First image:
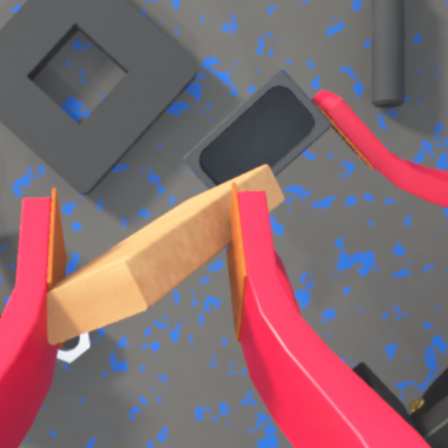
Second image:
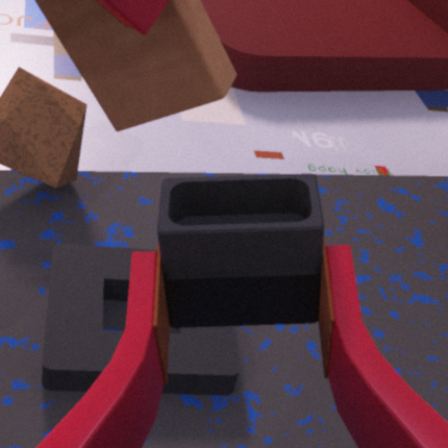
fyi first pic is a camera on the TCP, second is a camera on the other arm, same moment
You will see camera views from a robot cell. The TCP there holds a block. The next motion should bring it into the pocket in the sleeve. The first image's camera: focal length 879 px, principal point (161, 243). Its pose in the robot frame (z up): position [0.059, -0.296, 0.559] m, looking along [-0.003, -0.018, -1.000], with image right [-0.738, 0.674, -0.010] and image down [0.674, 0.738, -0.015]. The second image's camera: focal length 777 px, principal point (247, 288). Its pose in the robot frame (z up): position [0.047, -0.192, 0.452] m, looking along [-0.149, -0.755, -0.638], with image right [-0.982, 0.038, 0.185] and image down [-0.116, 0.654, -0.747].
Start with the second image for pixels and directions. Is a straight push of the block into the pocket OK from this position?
Not yet. Swing the block's back end 23° right and 7° closer to the camera, pivoting on its leading end. Twist it 16° counterclockwise, as seen from its back end. Move the block 9.2 mm right and 4.7 mm farther from the camera. Then push it straight in.
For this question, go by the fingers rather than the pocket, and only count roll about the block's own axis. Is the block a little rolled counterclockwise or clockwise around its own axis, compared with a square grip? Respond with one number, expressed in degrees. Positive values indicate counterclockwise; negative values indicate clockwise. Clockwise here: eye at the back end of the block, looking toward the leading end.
29
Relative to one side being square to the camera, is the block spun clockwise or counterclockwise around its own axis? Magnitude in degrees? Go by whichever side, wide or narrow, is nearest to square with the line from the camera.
clockwise, 31°
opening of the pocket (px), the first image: (256, 142)
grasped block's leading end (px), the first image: (233, 200)
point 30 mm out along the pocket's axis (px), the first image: (250, 149)
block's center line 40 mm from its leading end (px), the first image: (120, 280)
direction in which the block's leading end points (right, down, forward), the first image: [0.48, -0.33, 0.81]
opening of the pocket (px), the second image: (239, 201)
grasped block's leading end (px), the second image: (175, 103)
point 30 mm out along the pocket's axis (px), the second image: (234, 34)
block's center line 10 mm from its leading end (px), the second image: (141, 42)
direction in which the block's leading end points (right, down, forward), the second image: [0.42, 0.72, 0.56]
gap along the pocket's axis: 21.9 mm
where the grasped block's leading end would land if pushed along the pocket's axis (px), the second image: (186, 221)
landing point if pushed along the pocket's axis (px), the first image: (239, 189)
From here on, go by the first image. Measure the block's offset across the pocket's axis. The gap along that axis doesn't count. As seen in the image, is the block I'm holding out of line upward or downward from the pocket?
downward
